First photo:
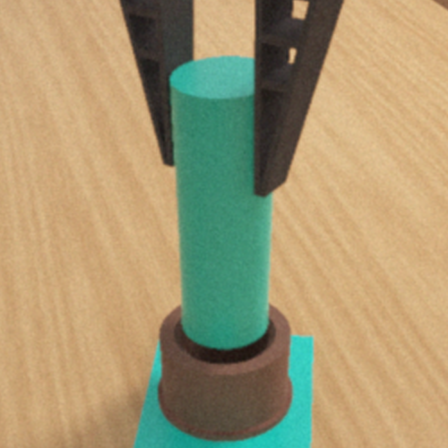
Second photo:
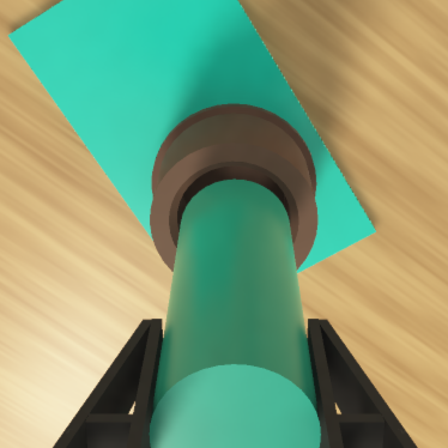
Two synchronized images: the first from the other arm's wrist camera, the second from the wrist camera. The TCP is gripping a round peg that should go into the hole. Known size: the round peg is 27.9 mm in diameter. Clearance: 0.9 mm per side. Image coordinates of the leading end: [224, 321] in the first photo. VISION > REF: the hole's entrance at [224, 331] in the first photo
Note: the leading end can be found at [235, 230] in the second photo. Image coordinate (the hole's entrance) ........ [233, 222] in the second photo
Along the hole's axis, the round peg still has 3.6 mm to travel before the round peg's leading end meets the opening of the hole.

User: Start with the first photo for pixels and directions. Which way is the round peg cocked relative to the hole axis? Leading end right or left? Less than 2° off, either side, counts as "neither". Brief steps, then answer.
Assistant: Leading end at [224, 321]
50 mm back along its center line: [224, 178]
If it were straight, that would be at [224, 178]
The difference has a component of 0.2 px left
At about 3.55 px/mm, that's 0.2 / 3.55 = 0.1 mm
Its tail end leans asin(0.1 / 50) = 0° that way
=> neither
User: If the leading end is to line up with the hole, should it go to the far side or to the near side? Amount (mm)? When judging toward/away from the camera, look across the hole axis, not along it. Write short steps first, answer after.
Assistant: The first photo: leading end at [224, 321], hole at [224, 331]
The second photo: leading end at [235, 230], hole at [233, 222]
Let g be the gap along the axis, d the offset away from the first photo's camera, and s the offset to the right in the first photo
s ≈ 0.0 mm
In the first photo it looks 3.3 mm out along the axis: 0.79 g + 0.61 d = 3.3
In the second photo it looks 0.3 mm across the axis (right is positive): 0.59 d - 0.8 s = 0.3
Solving: g = 3.8 mm, d = 0.5 mm
=> Near side, 0.5 mm
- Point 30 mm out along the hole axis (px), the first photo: [224, 252]
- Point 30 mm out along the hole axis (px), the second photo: [233, 279]
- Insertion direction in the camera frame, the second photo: [0.00, -0.34, 0.94]
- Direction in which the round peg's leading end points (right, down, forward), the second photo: [0.00, -0.34, 0.94]
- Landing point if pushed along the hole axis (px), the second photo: [235, 224]
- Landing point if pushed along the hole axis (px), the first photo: [224, 330]
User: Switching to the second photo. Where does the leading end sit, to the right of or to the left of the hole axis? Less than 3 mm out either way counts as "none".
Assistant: none
